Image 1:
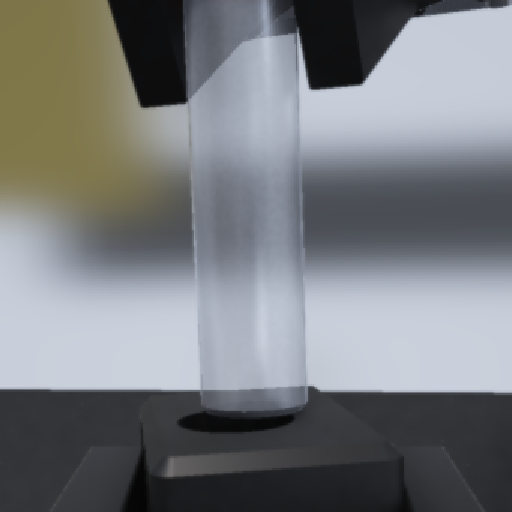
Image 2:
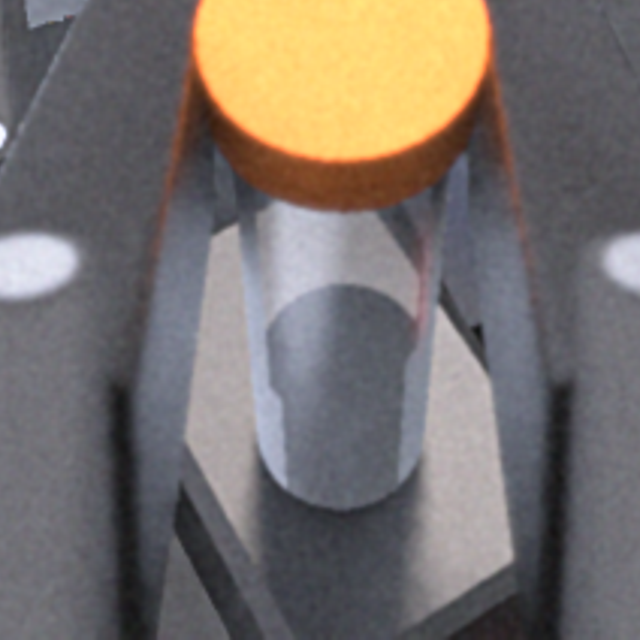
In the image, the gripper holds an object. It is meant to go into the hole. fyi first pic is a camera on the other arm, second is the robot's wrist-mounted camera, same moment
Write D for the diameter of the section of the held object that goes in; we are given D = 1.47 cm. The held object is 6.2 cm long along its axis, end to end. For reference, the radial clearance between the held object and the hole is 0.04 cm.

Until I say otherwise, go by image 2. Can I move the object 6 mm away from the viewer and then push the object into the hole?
Yes. It's already straight, so go ahead.
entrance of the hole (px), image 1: (236, 420)
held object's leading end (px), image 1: (254, 409)
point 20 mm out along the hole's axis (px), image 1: (230, 266)
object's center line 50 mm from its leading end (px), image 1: (240, 29)
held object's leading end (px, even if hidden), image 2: (341, 427)
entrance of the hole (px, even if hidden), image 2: (343, 362)
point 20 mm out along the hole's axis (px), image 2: (341, 256)
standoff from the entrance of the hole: 0 mm
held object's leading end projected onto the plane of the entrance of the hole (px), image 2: (341, 428)
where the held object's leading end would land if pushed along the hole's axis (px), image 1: (254, 410)
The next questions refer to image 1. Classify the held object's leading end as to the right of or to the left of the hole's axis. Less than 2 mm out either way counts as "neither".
right
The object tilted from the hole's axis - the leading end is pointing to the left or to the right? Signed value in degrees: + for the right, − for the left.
0
